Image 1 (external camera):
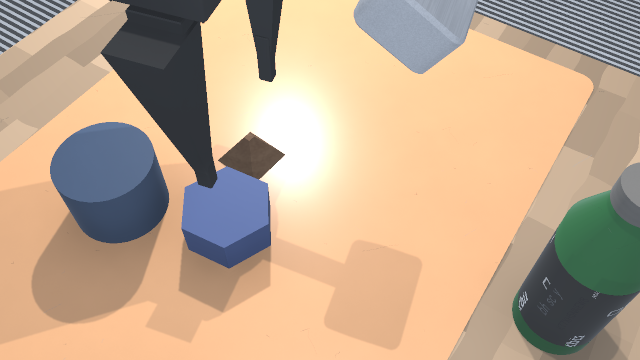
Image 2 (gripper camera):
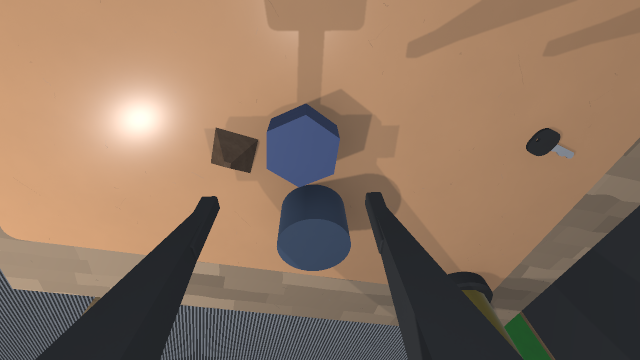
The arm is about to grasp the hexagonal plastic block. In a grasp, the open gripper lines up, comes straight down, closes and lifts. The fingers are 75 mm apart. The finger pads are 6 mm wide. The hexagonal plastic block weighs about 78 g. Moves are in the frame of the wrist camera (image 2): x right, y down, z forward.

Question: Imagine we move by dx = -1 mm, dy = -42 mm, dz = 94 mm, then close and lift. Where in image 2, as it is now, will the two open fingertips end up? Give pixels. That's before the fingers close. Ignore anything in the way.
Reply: (258, 144) and (345, 142)

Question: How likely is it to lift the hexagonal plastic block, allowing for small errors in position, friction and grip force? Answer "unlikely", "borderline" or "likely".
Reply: likely
